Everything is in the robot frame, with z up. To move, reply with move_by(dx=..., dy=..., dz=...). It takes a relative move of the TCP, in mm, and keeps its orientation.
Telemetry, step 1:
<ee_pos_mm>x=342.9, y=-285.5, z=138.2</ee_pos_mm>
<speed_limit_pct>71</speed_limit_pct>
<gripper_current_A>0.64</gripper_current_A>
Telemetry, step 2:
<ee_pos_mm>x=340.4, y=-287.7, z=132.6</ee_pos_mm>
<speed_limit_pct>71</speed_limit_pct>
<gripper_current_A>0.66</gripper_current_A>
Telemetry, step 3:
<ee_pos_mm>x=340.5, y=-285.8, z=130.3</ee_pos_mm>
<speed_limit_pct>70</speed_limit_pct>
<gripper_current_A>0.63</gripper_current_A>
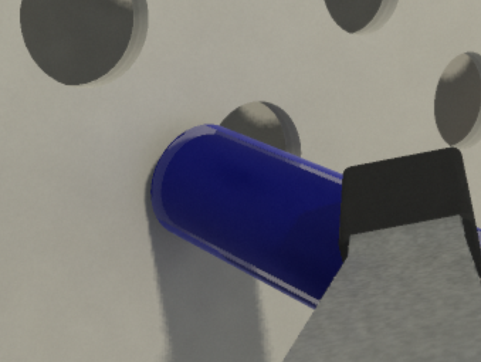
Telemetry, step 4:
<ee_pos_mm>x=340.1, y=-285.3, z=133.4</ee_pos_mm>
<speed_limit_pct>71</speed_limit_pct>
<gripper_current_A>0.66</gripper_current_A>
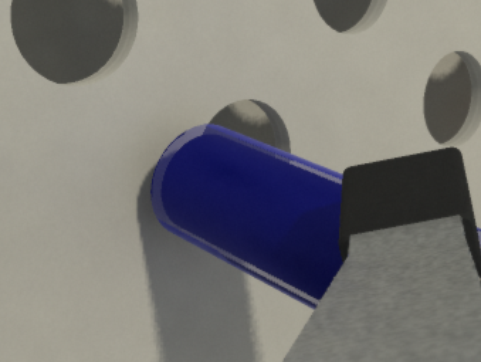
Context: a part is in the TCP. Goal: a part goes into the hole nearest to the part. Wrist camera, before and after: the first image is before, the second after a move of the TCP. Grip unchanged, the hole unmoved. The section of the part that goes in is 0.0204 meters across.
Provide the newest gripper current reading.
0.66 A

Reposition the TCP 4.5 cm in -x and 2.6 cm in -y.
move_by(dx=-45.0, dy=-26.0, dz=0.0)
